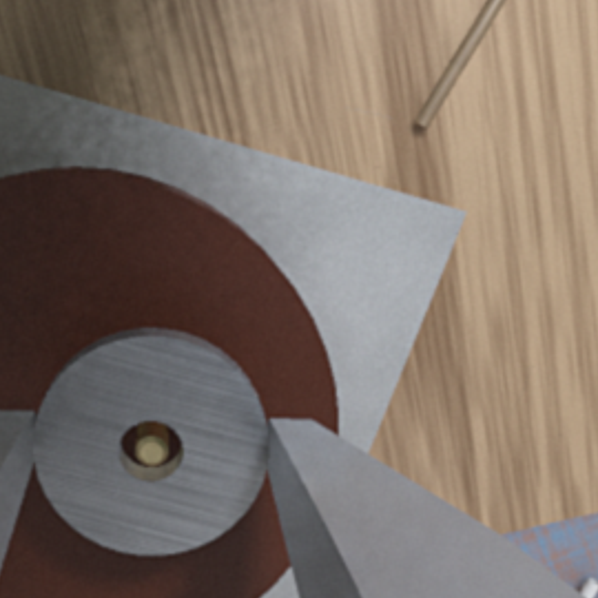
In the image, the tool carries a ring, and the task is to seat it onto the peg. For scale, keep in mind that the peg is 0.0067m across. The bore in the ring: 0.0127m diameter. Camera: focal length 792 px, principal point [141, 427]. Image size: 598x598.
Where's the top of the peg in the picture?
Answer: [151, 453]

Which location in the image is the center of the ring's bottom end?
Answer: [151, 438]

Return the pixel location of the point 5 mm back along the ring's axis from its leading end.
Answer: [150, 448]

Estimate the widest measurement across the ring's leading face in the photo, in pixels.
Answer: 226 px

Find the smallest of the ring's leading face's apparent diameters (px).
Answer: 210 px

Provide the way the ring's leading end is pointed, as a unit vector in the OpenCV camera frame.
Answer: [0.02, -0.35, 0.94]

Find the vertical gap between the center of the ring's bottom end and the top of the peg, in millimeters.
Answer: 1 mm

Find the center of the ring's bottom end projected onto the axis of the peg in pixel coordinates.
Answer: [151, 455]

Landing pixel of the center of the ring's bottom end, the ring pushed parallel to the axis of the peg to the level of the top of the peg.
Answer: [151, 436]

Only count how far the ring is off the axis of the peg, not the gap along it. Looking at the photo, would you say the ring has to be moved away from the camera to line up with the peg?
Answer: Yes

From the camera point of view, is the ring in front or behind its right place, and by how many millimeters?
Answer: In front, 4 mm

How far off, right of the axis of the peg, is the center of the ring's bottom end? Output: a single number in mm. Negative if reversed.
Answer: 0

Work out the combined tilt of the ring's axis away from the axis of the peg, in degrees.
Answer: 0°
